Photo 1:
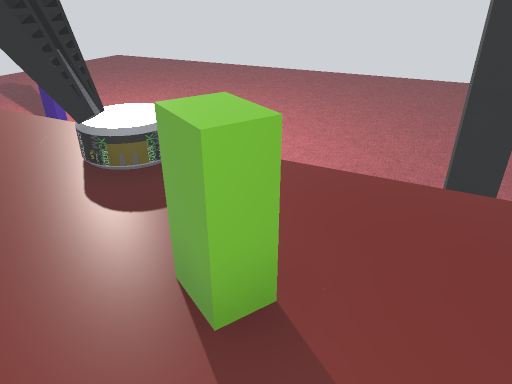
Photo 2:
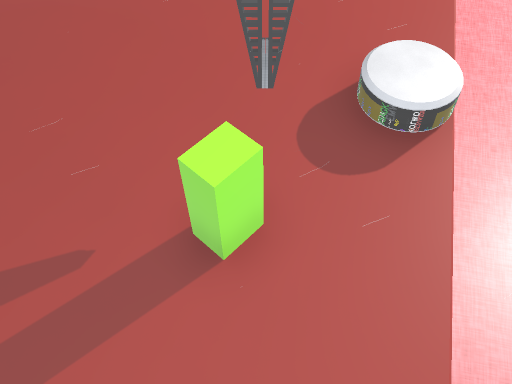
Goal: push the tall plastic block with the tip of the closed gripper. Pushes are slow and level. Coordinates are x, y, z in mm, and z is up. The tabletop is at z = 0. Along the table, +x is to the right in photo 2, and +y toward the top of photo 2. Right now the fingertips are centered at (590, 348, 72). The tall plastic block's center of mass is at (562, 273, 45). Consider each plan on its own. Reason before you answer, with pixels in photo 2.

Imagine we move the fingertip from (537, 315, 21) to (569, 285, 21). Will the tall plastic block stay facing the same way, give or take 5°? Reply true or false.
Center of mass: (224, 194)
Path: (196, 168) to (237, 200)
Looking along the push, its line passes 14 mm left of the center of mass.
Pushing on the left turns it clockwise.
Answer: false

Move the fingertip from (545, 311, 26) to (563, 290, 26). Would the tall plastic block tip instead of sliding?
Center of mass: (224, 194)
Path: (206, 167) to (228, 190)
The push is 26 mm up, and the edge of the base is 19 mm past the center of mass.
Tipping takes table friction over about 0.7, and most tables have less.
Answer: No.
